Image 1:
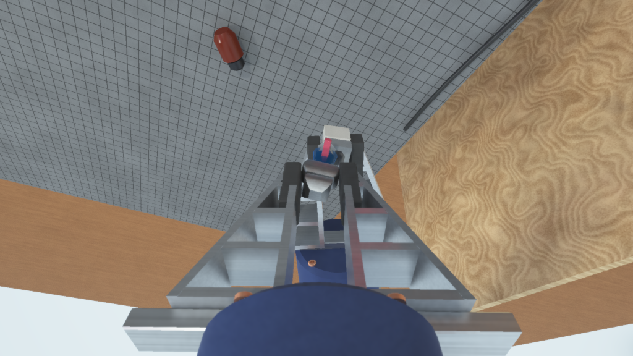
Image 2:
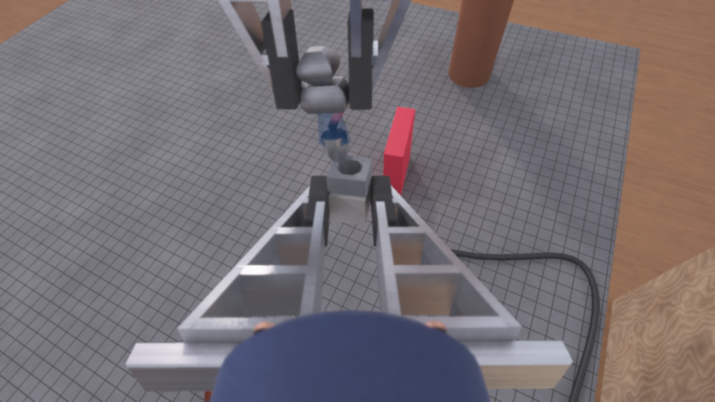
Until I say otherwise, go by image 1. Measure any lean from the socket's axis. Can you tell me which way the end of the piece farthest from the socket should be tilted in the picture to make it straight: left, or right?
Right
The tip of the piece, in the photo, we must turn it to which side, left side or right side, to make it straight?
left
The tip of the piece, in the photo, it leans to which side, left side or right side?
right
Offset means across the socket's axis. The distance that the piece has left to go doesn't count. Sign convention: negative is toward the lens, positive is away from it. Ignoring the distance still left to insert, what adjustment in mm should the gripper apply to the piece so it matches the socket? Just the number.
6.7
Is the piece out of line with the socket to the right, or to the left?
left
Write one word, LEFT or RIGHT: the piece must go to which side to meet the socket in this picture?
RIGHT
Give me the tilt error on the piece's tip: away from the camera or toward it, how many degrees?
Away from the camera, 2°
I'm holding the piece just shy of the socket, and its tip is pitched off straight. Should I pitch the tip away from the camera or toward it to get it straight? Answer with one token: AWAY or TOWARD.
TOWARD
